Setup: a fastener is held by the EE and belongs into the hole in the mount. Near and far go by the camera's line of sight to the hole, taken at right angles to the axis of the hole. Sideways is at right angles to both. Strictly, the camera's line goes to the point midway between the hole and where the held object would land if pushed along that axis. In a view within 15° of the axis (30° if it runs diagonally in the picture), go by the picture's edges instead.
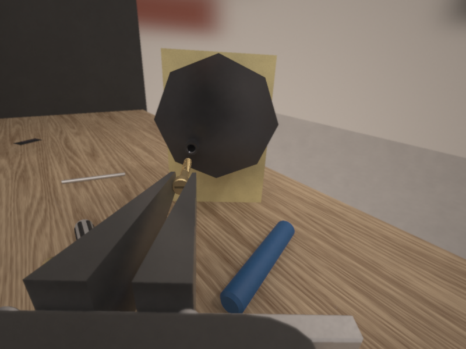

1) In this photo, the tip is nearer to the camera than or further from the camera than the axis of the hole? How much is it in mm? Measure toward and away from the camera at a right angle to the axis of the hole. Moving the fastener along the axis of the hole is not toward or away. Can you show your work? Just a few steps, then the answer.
Tip at (188, 161), hole at (191, 148)
Gap along the axis ≈ 15.3 mm
Pushed straight in, it lands at (190, 153)
Its miss has a component of 4.8 px further from the camera
Scale that way ≈ 1.33 px/mm
Offset = 4.8 / 1.33 = 3.6 mm
So: 3.6 mm further
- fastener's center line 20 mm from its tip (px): (184, 174)
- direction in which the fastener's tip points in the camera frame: [-0.09, -0.41, 0.91]
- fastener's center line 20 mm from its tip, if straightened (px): (183, 174)
